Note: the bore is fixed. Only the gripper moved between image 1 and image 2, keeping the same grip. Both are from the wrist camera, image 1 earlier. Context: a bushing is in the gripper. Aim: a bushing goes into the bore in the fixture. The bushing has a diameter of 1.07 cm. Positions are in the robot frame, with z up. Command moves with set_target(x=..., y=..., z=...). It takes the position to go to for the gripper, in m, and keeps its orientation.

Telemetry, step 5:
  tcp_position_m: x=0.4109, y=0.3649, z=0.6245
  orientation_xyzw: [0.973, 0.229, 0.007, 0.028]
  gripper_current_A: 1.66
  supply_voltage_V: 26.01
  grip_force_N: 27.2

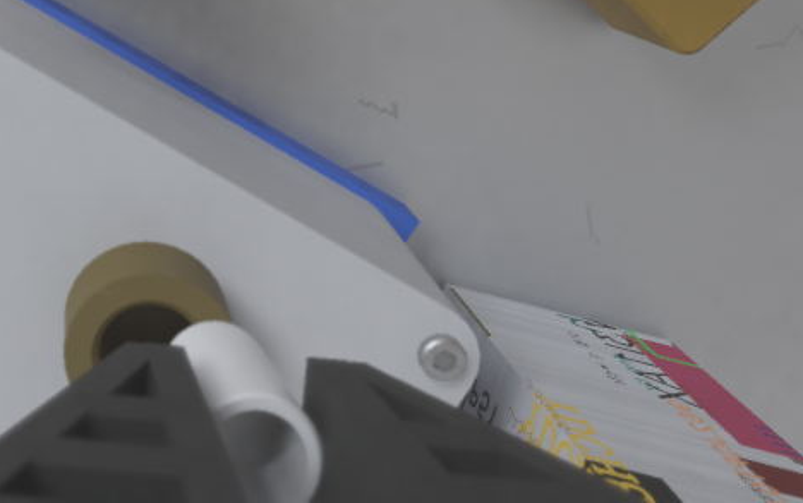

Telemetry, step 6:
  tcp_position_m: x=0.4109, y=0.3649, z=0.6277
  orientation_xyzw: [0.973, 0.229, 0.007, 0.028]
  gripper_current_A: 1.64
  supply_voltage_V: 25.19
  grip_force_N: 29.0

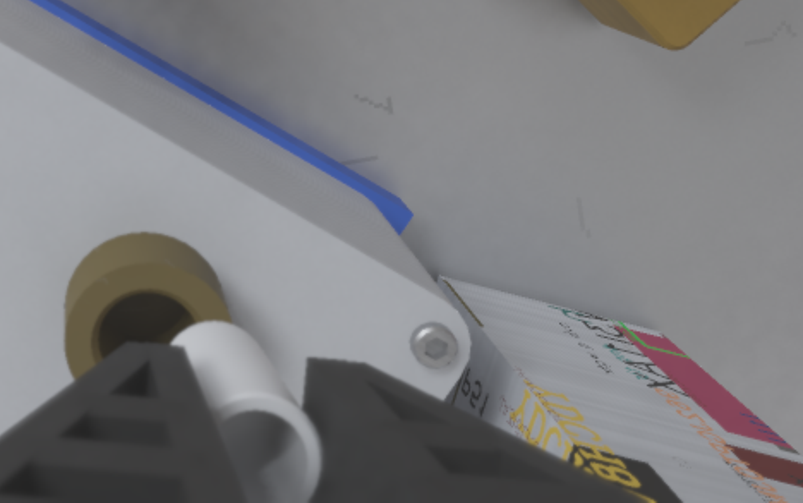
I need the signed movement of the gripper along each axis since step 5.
x=0.0000, y=0.0000, z=0.0032
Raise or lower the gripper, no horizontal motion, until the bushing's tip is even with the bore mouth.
set_target(x=0.4109, y=0.3649, z=0.6089)
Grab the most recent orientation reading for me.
[0.973, 0.229, 0.007, 0.028]
